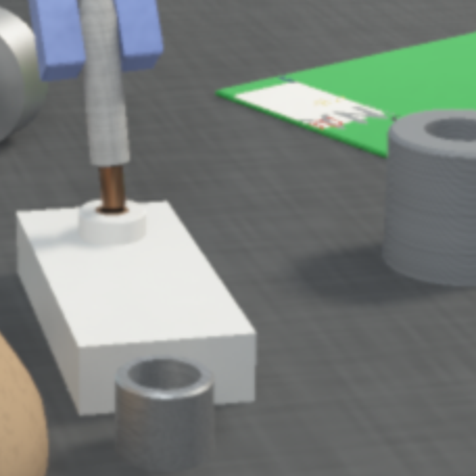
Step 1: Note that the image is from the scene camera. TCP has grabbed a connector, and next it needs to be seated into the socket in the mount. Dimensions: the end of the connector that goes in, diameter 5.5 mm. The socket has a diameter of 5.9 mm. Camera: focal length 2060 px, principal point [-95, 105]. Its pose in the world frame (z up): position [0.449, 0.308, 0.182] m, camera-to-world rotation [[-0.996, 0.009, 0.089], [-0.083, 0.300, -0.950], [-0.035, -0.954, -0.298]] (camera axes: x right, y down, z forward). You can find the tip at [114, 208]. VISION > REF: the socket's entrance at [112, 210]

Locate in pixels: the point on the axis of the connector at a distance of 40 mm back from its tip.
[98, 33]

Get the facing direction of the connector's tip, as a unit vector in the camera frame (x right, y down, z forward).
[0.11, 0.97, 0.20]

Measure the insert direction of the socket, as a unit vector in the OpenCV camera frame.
[0.03, 0.95, 0.30]

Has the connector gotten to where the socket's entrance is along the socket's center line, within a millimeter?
Yes

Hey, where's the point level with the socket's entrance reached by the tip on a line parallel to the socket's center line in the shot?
[114, 209]

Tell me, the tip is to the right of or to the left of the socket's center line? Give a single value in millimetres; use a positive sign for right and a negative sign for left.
0.5

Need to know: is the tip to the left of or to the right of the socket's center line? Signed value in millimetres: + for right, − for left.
0.5

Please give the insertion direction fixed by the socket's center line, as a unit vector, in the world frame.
[0.00, 0.00, -1.00]

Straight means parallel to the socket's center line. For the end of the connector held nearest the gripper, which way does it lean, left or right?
left

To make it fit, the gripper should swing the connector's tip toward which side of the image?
Left

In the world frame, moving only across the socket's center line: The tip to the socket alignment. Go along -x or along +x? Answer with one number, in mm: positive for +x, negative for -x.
0.5

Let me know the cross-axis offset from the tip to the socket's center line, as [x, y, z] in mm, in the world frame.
[0.5, 0.1, 0.0]

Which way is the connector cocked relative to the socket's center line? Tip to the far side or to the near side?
Near side

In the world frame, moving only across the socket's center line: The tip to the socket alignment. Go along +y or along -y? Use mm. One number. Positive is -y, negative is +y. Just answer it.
-0.1

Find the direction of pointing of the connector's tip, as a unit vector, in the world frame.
[-0.08, 0.09, -0.99]

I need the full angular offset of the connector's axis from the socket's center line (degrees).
7.0°
